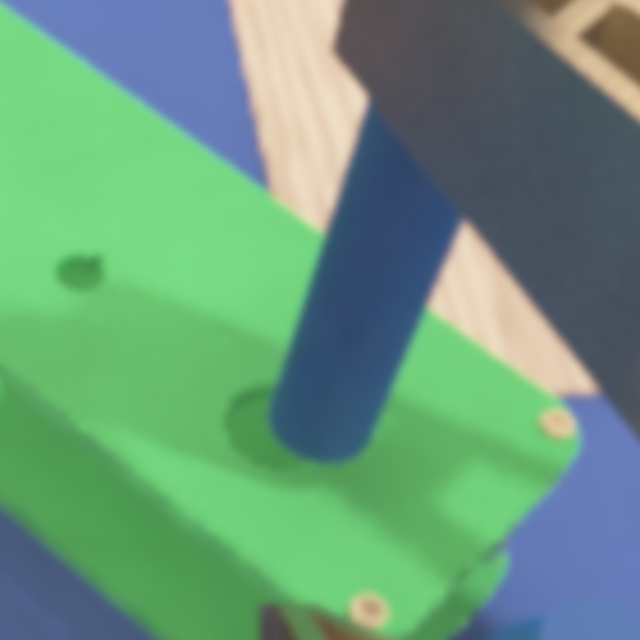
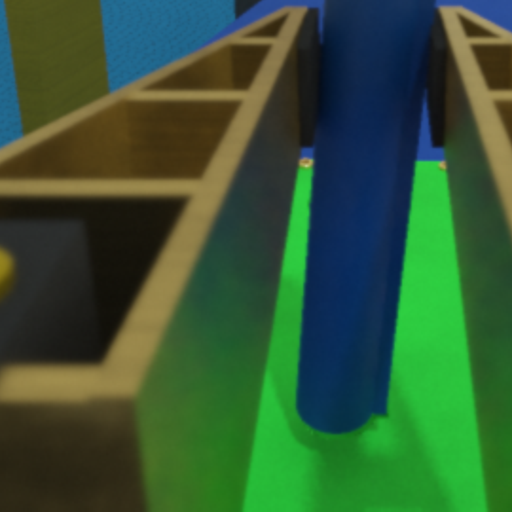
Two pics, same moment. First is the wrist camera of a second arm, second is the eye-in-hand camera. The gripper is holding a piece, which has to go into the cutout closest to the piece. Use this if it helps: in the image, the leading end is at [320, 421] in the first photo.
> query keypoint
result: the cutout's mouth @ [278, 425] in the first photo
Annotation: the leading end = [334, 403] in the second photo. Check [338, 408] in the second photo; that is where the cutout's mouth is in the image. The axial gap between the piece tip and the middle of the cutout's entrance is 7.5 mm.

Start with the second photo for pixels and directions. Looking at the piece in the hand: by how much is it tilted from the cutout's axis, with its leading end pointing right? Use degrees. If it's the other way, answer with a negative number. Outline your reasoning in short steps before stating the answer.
Leading end at [334, 403]
50 mm back along its center line: [354, 183]
If it were straight, that would be at [334, 181]
The difference has a component of 20.3 px right
At about 5.59 px/mm, that's 20.3 / 5.59 = 3.6 mm
Its top leans asin(3.6 / 50) = 4° that way, so its leading end points left
Final answer: -4
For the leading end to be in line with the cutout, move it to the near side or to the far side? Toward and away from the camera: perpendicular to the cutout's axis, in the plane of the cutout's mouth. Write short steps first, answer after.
The second photo: leading end at [334, 403], cutout at [338, 408]
The first photo: leading end at [320, 421], cutout at [278, 425]
Let g be the gap along the axis, d the offset away from the second photo's camera, and s the offset to the right in the second photo
s ≈ -0.8 mm
In the second photo it looks 0.9 mm out along the axis: 0.73 g + 0.69 d = 0.9
In the first photo it looks 5.7 mm across the axis (right is positive): -0.91 d + 0.42 s = 5.7
Solving: g = 7.5 mm, d = -6.6 mm
Final answer: Far side
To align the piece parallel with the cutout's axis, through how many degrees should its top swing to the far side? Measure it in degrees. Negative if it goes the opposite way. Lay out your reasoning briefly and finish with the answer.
Leading end at [334, 403]
50 mm back along its center line: [354, 183]
If it were straight, that would be at [334, 181]
The difference has a component of 1.3 px to the near side
At about 2.76 px/mm, that's 1.3 / 2.76 = 0.5 mm
Its top leans asin(0.5 / 50) = 1° that way, so its leading end points to the far side
Final answer: 1
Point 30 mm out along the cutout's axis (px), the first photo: [316, 284]
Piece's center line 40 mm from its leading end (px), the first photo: [401, 203]
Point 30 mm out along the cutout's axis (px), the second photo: [338, 287]
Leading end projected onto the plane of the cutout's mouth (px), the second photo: [334, 432]
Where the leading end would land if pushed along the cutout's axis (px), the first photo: [310, 452]
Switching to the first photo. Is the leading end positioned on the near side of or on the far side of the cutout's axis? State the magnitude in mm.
Near side, 3.4 mm
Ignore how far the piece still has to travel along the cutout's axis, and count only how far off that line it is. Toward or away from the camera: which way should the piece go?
Away from the camera
